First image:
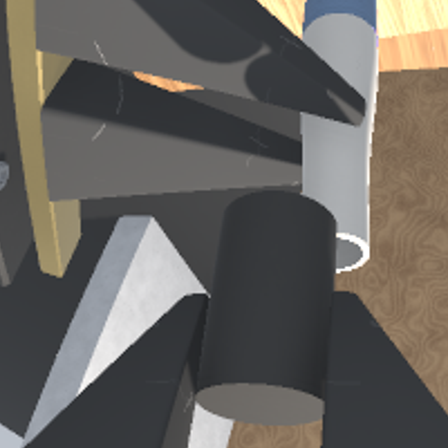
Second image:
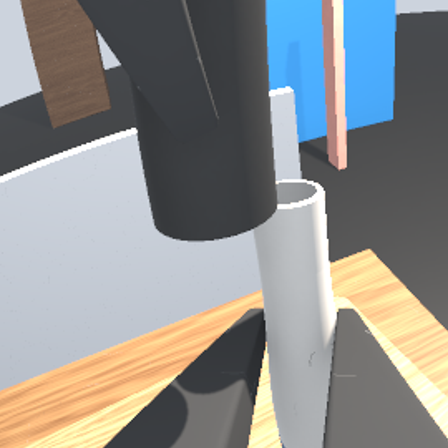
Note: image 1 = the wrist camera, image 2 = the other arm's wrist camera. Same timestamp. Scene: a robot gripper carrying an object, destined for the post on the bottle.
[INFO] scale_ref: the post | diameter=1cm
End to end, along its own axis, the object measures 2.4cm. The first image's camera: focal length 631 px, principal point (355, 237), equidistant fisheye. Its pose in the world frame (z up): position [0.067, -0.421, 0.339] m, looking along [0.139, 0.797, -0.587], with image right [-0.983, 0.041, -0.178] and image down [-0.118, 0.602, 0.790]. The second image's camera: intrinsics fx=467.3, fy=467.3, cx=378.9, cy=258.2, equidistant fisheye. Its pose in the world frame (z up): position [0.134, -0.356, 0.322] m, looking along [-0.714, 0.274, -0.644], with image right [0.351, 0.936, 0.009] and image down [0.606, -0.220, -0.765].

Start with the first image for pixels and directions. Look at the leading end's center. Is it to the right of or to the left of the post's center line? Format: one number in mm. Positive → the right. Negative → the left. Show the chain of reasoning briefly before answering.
Leading end at (279, 224), post at (333, 253)
Gap along the axis ≈ 1.4 mm
Pushed straight on, it lands at (280, 215)
Its miss has a component of 55.2 px to the left
Scale that way ≈ 7.47 px/mm
Offset = 55.2 / 7.47 = 7.4 mm
=> -7.4
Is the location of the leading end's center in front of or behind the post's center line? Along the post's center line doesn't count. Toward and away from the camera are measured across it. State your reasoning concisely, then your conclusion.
The first image: leading end at (279, 224), post at (333, 253)
The second image: leading end at (215, 212), post at (286, 192)
Let g be the gap along the axis, d the offset away from the first image's camera, and s the offset to the right in the first image
s ≈ -7.4 mm
In the first image it looks -3.6 mm out along the axis: 0.84 g + 0.54 d + 0.03 s = -3.6
In the second image it looks -8.4 mm across the axis (right is positive): 1.0 d - 0.01 s = -8.4
Solving: g = 1.4 mm, d = -8.5 mm
=> in front
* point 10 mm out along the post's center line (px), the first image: (332, 317)
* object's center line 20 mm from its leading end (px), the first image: (265, 372)
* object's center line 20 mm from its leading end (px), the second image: (196, 36)
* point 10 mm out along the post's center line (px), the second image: (279, 117)
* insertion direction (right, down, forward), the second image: [0.01, 0.87, 0.50]
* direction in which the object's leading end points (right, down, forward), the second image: [-0.01, 0.86, 0.51]
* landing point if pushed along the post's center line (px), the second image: (217, 223)
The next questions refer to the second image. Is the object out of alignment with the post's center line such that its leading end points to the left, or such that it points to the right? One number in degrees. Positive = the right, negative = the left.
-1
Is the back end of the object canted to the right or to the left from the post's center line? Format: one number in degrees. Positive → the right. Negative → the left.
1
